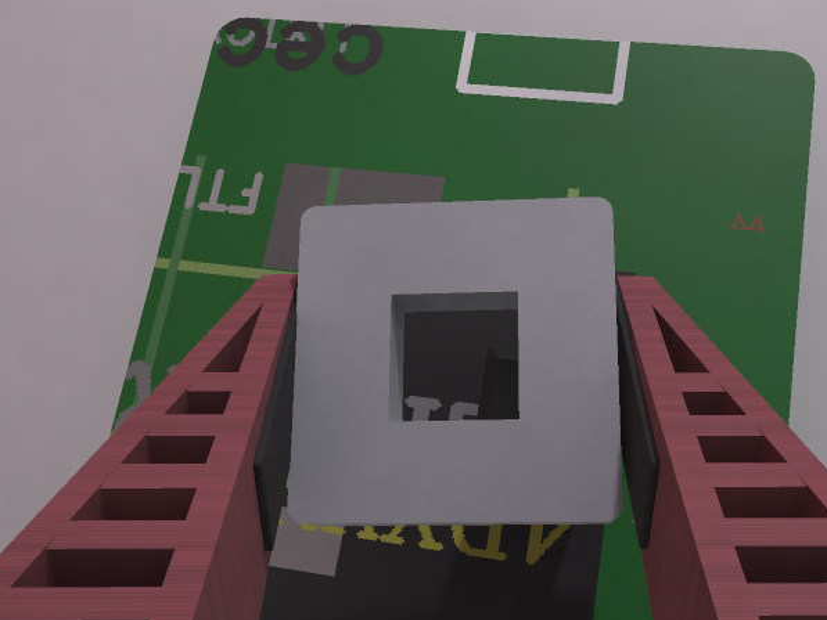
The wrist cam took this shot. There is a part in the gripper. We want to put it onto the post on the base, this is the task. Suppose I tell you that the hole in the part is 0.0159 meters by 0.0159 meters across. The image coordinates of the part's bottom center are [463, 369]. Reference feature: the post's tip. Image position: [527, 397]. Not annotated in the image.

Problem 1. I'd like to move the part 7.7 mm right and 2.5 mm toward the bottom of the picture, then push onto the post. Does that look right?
Not yet. Swing the part's upper end 3° left and 3° toward the top of the picture, pivoting on its bottom. Turn it 9° clockwise, as seen from its upper end. Then make that move, and slide it straight on.
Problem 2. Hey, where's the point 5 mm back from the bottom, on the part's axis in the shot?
[458, 362]
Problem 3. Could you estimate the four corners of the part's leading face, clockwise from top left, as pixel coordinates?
[319, 229], [610, 220], [621, 523], [307, 526]
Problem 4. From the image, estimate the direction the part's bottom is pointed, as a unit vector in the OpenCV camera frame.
[0.09, 0.25, 0.96]
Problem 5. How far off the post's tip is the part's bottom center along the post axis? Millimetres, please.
Unclear from nearly end-on: probably 0 to 14 mm. A side view would settle it.
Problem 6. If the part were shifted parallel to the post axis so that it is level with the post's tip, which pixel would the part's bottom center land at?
[471, 380]
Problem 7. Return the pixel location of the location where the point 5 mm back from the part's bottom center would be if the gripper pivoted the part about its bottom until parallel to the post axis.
[456, 360]
